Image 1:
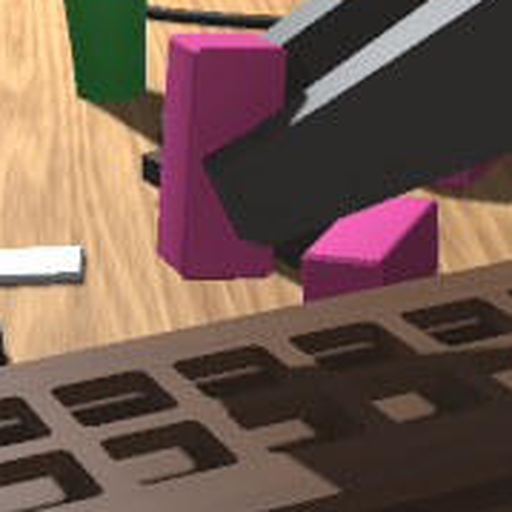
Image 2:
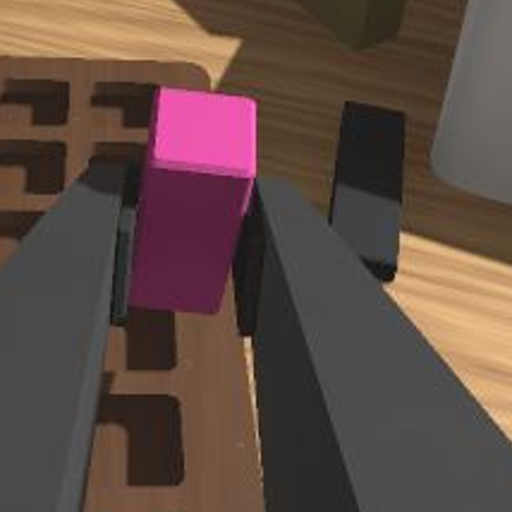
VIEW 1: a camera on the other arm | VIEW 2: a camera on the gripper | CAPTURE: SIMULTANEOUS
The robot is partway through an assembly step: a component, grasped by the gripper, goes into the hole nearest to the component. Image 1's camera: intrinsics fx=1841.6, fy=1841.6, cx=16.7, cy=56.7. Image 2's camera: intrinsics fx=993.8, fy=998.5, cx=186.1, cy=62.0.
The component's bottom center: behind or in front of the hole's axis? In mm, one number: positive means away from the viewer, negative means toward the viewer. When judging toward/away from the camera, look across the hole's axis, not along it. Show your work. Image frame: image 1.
Image 1: bottom at [212, 267], hole at [235, 371]
Image 2: bottom at [175, 274], hole at [130, 331]
Let g be the gap along the axis, d the offset away from image 1's camera, and s the offset to the right in image 1
s ≈ -2.9 mm
In image 1 it looks 17.2 mm out along the axis: 0.91 g + 0.4 d = 17.2
In image 2 it looks 7.1 mm across the axis (right is positive): 0.94 d - 0.33 s = 7.1
Solving: g = 16.0 mm, d = 6.5 mm
=> 6.5
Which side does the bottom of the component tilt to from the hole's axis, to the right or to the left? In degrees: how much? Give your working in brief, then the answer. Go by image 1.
Bottom at [212, 267]
30 mm back along its center line: [224, 92]
If it were straight, that would be at [204, 95]
The difference has a component of 20.1 px to the right
At about 6.12 px/mm, that's 20.1 / 6.12 = 3.3 mm
Its top leans asin(3.3 / 30) = 6° that way, so its bottom points to the left
=> Left, 6 deg
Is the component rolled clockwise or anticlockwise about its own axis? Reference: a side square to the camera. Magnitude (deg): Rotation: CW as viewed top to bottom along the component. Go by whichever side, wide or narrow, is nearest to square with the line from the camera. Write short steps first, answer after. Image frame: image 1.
Across its bottom, its midline runs from [173, 268] to [252, 266]
Square to the camera, that would run from [170, 264] to [255, 270]
So it's rolled about 21° anticlockwise
=> Anticlockwise, 21 deg
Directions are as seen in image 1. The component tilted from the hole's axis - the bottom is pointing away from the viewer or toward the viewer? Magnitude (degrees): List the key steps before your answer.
Bottom at [212, 267]
30 mm back along its center line: [224, 92]
If it were straight, that would be at [204, 95]
The difference has a component of 3.7 px away from the viewer
At about 1.61 px/mm, that's 3.7 / 1.61 = 2.3 mm
Its top leans asin(2.3 / 30) = 4° that way, so its bottom points toward the viewer
=> Toward, 4 deg
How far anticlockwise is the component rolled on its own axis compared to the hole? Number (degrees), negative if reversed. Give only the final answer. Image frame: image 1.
-6
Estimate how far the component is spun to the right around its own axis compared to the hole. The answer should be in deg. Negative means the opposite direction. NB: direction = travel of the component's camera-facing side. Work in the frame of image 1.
-6
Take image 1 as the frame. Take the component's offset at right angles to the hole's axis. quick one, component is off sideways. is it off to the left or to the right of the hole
to the left
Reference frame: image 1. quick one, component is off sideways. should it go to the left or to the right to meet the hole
to the right
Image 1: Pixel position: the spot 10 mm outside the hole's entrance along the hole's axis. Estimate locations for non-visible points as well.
[232, 314]
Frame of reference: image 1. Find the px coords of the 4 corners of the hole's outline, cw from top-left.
[168, 362], [258, 343], [305, 379], [210, 400]
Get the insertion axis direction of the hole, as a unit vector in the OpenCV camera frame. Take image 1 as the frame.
[0.07, 0.97, 0.24]
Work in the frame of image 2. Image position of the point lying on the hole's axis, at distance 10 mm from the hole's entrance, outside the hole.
[133, 296]
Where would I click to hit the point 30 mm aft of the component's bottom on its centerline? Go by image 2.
[196, 165]
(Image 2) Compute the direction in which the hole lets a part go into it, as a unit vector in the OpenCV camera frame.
[-0.09, 0.80, 0.60]
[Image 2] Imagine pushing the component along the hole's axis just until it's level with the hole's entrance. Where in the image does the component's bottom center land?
[168, 332]
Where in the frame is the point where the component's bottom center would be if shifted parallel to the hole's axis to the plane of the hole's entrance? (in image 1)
[217, 355]
